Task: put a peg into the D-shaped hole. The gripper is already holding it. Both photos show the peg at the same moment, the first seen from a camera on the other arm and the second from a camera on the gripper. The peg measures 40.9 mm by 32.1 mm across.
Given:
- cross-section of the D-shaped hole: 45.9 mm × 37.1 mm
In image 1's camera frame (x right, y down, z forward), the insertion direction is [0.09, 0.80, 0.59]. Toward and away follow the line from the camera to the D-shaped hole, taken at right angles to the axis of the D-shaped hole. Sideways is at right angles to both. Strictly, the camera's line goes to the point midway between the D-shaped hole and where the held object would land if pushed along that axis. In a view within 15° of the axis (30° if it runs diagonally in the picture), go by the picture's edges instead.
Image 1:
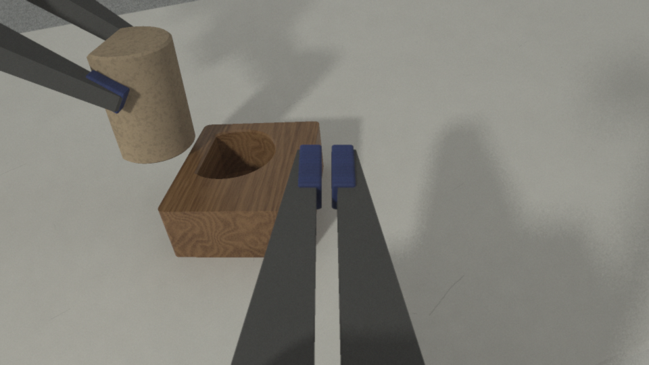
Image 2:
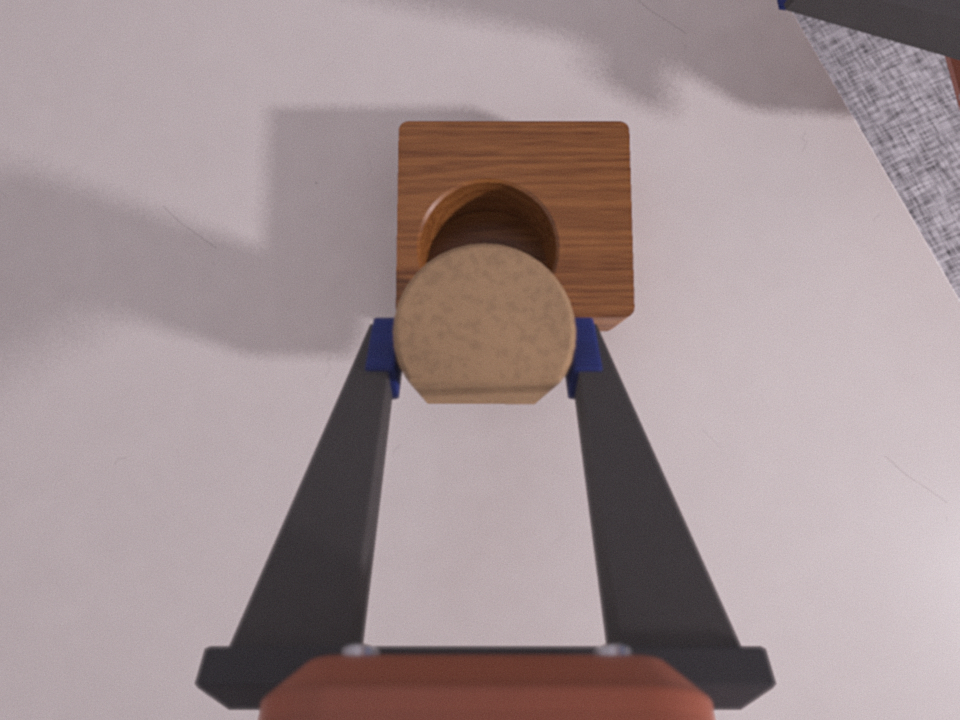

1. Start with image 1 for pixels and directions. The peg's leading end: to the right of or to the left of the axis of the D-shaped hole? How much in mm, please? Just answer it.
36 mm left

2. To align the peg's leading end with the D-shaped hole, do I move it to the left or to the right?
right

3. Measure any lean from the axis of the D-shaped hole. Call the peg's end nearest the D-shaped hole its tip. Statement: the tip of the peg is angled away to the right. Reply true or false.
false

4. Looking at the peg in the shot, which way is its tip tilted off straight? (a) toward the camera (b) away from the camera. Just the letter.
b

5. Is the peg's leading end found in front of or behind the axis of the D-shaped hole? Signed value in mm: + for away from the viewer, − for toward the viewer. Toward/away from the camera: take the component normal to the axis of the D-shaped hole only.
20

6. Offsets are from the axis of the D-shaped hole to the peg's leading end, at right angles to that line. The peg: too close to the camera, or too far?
Too far

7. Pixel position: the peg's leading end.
[157, 143]

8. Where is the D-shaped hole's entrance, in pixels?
[232, 152]

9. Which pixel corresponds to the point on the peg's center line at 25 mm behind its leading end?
[145, 101]

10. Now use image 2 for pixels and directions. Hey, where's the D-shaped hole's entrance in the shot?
[488, 246]

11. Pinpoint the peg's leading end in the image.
[481, 367]

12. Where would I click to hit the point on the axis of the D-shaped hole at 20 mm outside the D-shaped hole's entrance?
[489, 226]

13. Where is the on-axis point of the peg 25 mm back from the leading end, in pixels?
[482, 354]

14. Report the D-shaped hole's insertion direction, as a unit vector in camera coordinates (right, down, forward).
[0.00, 0.11, 0.99]

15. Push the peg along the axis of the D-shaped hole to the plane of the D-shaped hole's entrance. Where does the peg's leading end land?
[481, 369]

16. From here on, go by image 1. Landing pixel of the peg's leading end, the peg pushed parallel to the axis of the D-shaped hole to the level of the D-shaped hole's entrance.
[160, 151]

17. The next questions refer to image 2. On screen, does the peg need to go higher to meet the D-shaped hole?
Yes

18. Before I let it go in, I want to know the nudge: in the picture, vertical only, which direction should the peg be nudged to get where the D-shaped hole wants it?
Up
